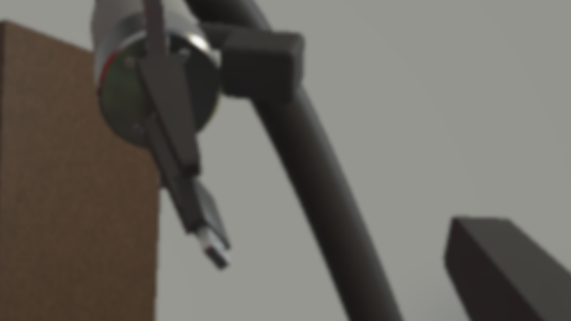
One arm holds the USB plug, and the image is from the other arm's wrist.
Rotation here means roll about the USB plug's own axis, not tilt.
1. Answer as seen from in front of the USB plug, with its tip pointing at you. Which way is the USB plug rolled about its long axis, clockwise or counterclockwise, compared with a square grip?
Counterclockwise
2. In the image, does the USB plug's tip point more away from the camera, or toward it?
Toward
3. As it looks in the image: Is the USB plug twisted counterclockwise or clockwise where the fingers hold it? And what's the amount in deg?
31 deg counterclockwise
